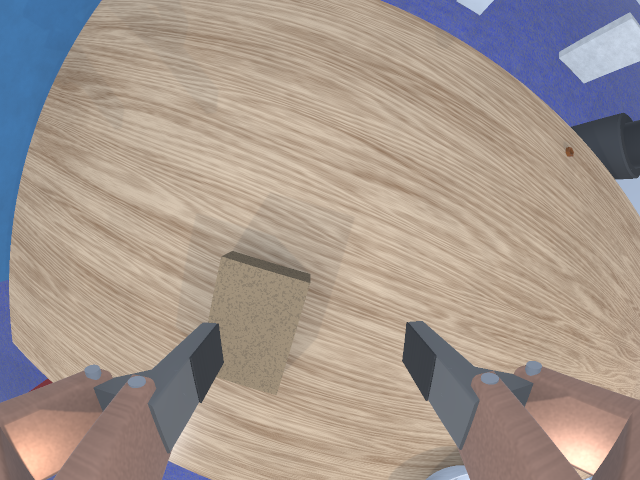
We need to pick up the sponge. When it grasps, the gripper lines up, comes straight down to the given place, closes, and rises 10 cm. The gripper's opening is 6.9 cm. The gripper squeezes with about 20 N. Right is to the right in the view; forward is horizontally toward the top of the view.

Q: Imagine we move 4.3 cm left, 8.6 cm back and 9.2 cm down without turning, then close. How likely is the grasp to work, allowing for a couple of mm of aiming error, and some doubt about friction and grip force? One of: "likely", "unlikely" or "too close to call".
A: unlikely
